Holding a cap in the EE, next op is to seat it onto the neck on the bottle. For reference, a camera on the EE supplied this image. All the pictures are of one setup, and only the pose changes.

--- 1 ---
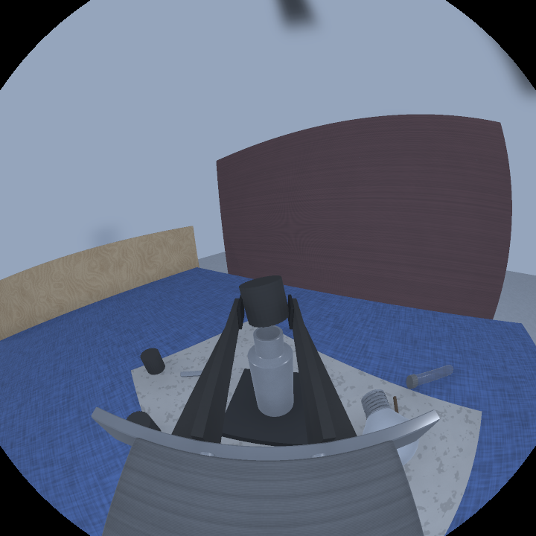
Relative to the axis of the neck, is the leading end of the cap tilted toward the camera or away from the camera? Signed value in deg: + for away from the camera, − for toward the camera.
-9
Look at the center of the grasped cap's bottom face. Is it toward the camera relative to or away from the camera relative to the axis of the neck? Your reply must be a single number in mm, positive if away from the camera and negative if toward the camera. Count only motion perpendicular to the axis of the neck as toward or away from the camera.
-5.2
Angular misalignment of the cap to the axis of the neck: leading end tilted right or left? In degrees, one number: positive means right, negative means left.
8
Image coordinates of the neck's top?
(267, 332)
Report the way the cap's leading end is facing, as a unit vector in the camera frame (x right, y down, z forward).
[0.22, 0.97, 0.13]

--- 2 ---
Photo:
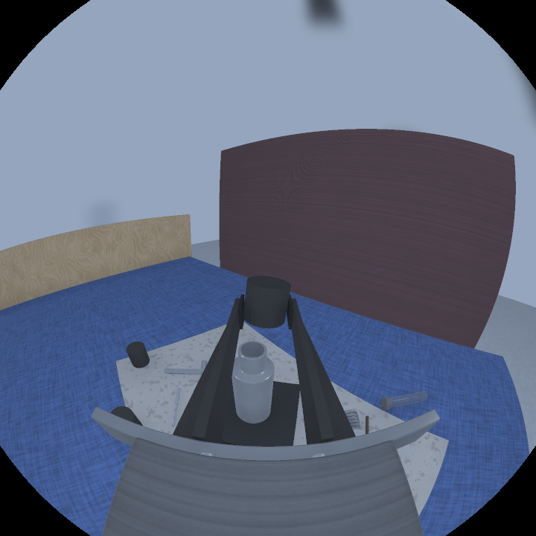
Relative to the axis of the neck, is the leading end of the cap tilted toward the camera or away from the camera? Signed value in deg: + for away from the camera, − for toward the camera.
-6
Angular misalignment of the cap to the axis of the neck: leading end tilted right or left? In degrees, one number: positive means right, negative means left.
-5
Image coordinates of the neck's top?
(252, 349)
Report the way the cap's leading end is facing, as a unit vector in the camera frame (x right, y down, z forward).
[-0.13, 0.97, 0.21]

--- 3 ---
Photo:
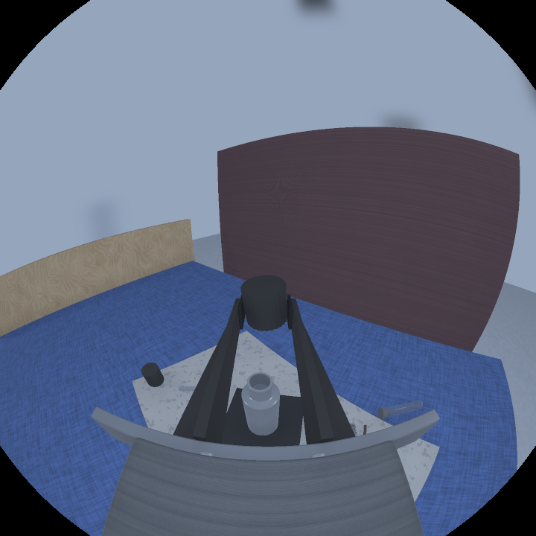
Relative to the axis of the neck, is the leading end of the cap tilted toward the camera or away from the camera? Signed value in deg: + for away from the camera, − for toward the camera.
2
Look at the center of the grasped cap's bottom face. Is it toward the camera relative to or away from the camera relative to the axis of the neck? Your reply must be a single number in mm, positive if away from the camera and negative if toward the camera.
8.0
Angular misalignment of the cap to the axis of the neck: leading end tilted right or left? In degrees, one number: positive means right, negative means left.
5
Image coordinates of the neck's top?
(259, 381)
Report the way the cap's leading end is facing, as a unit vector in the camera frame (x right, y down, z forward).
[0.10, 0.92, 0.39]

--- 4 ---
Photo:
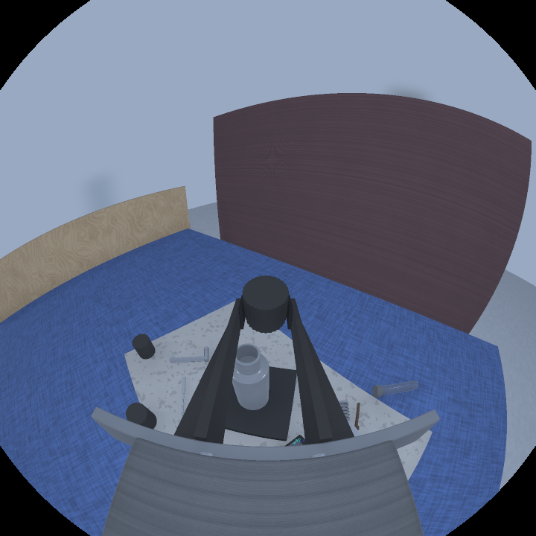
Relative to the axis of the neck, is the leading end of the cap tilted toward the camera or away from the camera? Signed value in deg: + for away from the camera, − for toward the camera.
11
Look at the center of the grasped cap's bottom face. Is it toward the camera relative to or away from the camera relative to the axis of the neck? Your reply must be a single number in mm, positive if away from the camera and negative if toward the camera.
7.6
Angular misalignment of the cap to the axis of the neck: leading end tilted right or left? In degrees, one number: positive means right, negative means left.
1
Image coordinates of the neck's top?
(246, 353)
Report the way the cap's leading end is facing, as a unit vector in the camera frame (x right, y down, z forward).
[0.00, 0.76, 0.65]

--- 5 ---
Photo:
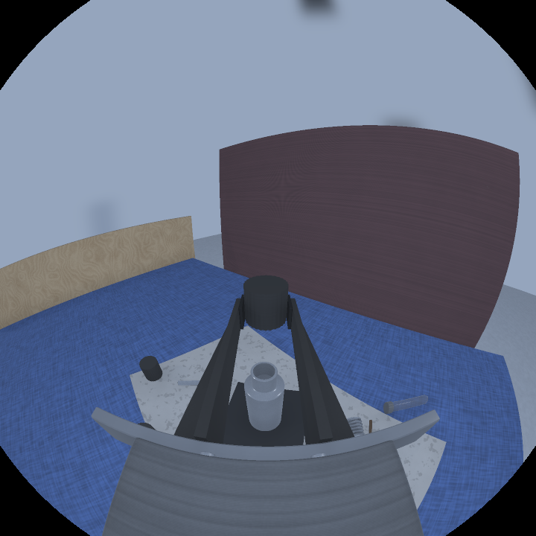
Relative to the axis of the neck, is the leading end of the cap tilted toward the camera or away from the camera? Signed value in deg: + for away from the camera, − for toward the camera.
0
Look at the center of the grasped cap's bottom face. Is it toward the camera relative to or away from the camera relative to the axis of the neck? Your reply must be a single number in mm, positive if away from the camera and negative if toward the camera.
6.2
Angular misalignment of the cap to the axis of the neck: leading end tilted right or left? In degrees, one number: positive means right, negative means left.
-1
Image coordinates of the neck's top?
(264, 371)
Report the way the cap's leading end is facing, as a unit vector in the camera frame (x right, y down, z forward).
[-0.01, 0.93, 0.36]

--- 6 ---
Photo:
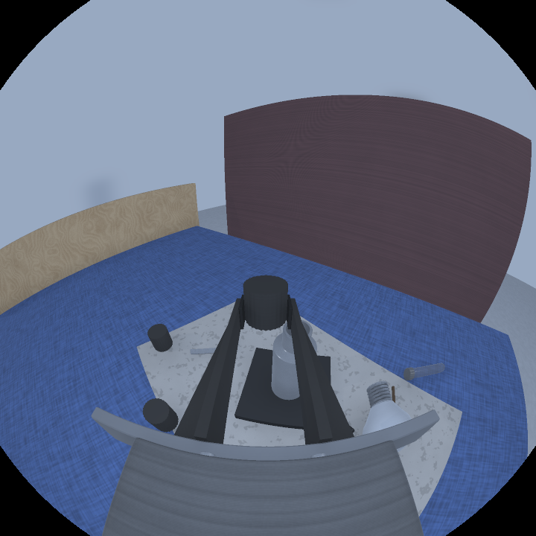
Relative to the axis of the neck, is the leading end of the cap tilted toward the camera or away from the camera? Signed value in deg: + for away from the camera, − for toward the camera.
-8
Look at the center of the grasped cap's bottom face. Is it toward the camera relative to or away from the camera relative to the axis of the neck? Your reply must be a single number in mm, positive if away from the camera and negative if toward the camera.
-3.4
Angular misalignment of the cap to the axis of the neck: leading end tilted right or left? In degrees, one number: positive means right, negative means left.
1
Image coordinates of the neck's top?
(297, 328)
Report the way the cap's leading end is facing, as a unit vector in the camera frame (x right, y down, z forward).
[0.00, 0.93, 0.35]
